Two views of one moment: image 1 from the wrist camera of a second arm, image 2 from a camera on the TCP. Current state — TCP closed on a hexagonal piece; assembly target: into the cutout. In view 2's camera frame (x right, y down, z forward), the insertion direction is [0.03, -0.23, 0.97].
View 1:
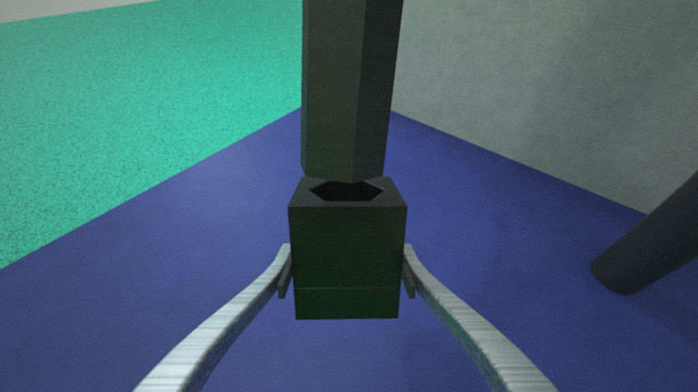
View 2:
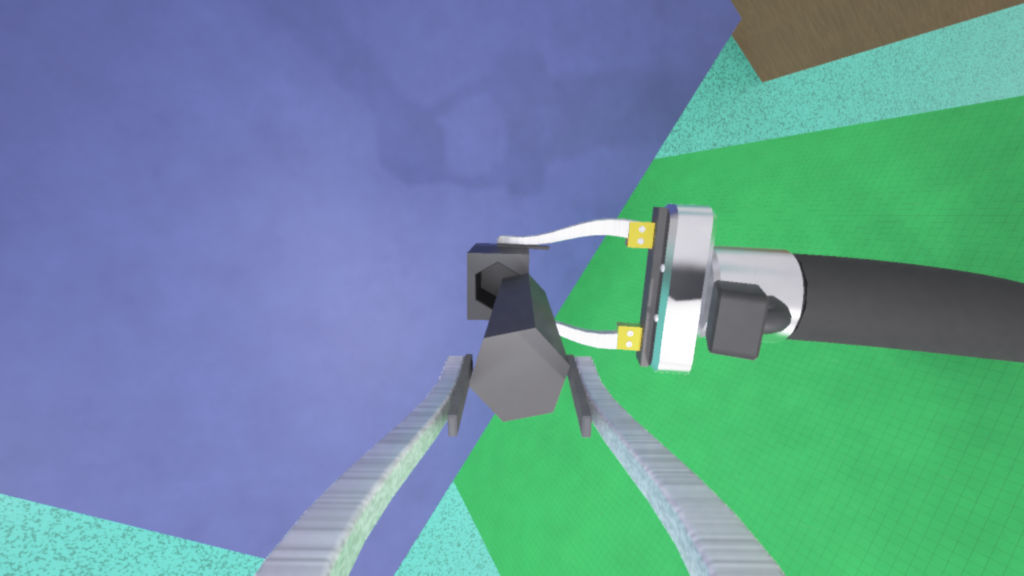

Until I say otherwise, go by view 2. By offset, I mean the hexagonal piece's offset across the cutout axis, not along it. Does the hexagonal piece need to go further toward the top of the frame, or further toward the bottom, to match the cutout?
Further toward the top
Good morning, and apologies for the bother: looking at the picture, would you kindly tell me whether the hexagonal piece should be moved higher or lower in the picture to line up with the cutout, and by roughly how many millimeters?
Higher, by 3.1 mm
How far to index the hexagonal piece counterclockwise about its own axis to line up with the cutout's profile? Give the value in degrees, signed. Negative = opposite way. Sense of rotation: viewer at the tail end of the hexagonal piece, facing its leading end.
+17
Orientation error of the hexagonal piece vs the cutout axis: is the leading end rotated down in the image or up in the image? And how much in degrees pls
Down, 4°
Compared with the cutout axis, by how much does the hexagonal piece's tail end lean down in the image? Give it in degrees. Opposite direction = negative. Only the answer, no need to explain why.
-4
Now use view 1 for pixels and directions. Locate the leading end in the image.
[340, 170]
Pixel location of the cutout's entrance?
[346, 189]
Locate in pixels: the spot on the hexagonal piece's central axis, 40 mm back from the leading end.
[347, 51]
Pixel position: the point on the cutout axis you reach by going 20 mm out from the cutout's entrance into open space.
[347, 143]
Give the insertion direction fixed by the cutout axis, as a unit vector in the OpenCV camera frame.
[-0.01, 0.94, 0.34]
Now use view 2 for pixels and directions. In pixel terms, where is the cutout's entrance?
[497, 287]
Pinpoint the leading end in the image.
[520, 297]
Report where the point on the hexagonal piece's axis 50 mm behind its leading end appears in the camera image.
[519, 315]
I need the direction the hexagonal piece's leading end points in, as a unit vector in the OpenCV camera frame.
[0.02, -0.16, 0.99]
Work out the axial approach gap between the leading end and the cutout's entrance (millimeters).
12.7 mm
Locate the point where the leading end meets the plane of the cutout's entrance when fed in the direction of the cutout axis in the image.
[520, 292]
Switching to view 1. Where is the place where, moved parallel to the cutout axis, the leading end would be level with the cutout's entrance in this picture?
[340, 201]
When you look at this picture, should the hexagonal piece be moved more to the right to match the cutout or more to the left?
right
